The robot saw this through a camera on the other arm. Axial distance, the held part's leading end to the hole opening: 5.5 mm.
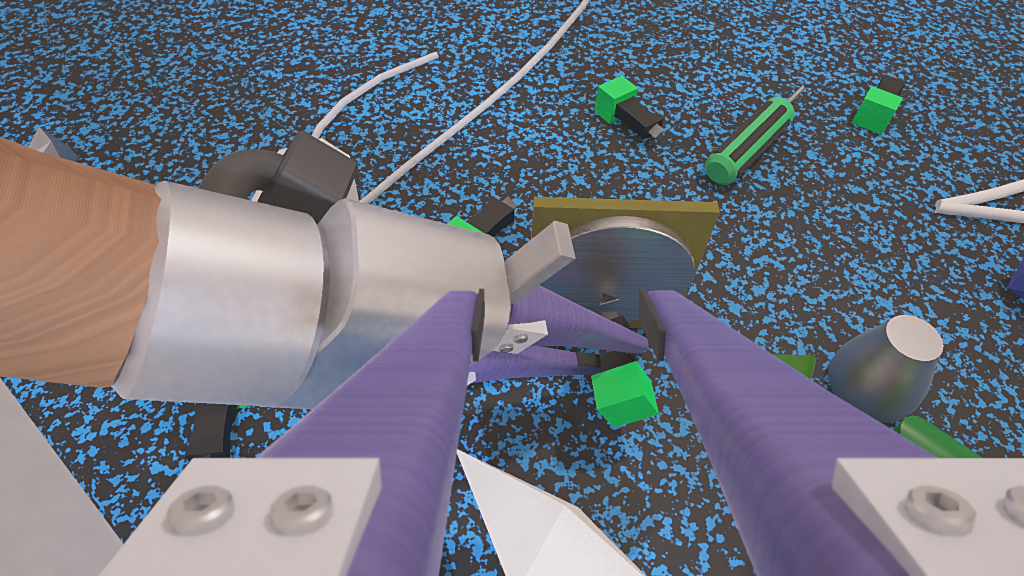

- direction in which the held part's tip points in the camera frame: [-0.08, -0.78, 0.63]

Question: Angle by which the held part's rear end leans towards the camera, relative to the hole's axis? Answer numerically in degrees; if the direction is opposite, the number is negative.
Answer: 1

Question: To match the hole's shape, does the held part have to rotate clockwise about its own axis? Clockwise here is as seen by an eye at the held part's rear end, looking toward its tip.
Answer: yes

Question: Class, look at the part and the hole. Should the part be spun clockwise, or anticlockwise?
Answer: clockwise
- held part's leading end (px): [608, 314]

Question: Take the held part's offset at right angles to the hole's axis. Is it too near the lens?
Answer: No

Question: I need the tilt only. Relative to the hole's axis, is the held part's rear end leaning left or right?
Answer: right

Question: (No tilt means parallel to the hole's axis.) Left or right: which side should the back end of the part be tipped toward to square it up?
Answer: Left
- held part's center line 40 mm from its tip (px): [624, 393]
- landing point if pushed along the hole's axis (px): [607, 304]
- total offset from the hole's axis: 4.0 mm
